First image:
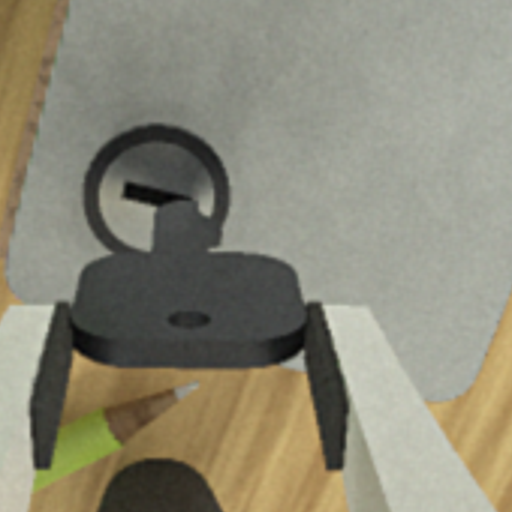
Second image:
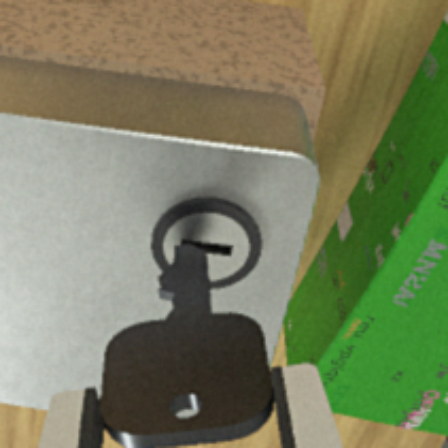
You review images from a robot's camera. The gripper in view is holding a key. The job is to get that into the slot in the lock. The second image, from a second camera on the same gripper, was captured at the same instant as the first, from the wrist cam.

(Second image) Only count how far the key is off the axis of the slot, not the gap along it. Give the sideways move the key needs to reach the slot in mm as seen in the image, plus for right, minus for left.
+3.9 mm

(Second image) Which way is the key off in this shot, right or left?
It's off to the left.

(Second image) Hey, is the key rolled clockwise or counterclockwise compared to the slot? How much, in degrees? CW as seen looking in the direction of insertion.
Counterclockwise, 16°

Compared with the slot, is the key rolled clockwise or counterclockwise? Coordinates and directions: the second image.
Counterclockwise

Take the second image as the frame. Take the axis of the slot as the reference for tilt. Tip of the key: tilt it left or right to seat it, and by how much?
Right by 3°

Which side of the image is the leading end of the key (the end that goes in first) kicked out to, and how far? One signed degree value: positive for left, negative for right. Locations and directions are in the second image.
3°

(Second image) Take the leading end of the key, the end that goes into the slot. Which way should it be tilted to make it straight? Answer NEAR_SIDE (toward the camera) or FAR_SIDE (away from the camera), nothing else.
NEAR_SIDE

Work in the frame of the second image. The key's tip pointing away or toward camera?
away

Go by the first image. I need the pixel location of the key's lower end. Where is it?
[188, 207]

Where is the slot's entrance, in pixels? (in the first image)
[156, 197]

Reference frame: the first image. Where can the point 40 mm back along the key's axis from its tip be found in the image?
[188, 352]

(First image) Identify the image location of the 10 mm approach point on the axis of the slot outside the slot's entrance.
[159, 222]

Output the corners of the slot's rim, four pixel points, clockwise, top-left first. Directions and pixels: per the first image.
[125, 180], [192, 197], [187, 214], [120, 198]

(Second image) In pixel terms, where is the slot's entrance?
[206, 247]

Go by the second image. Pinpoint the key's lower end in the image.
[182, 249]

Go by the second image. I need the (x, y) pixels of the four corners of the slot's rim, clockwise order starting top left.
[181, 238], [233, 245], [231, 256], [179, 250]

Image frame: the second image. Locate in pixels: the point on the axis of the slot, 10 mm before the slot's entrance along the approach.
[205, 286]

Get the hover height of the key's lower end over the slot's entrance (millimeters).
1.2 mm

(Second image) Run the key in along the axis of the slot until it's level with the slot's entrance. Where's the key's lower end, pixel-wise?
[182, 245]

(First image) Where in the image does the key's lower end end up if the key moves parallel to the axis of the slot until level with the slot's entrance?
[187, 205]
